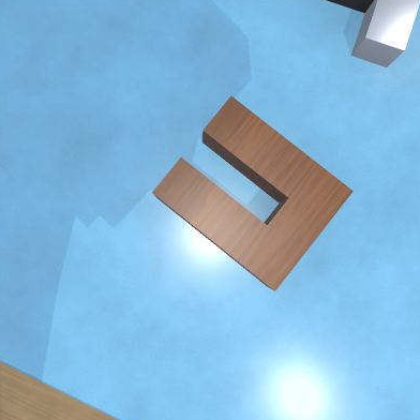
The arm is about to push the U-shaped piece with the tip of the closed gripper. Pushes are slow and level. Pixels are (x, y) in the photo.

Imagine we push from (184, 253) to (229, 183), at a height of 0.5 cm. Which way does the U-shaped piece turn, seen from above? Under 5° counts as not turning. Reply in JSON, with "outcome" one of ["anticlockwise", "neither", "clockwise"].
{"outcome": "clockwise"}
